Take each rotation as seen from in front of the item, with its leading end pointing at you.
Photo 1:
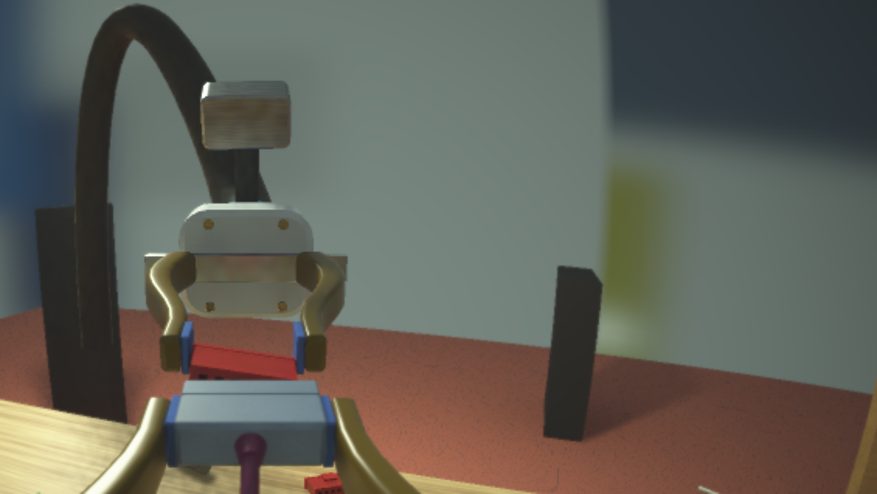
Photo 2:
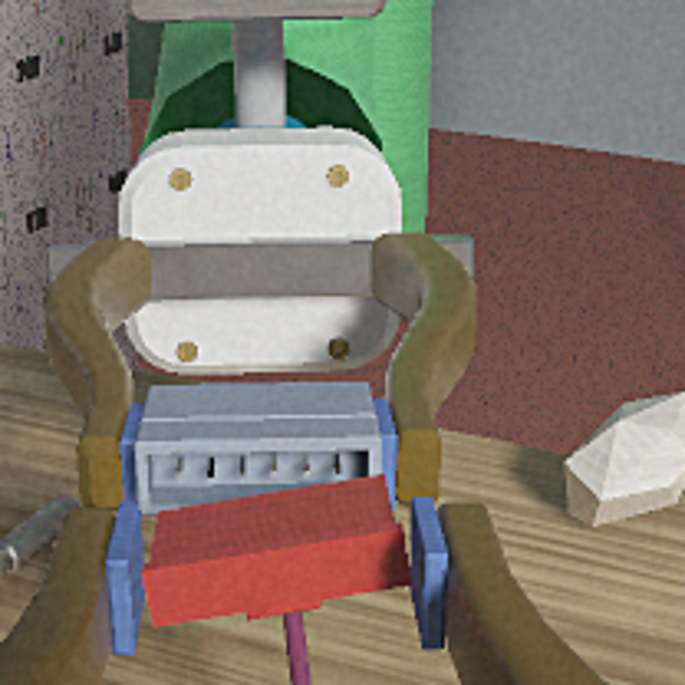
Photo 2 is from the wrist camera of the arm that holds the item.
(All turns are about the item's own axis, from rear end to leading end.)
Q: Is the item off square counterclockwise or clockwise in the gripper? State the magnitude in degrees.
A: clockwise, 9°
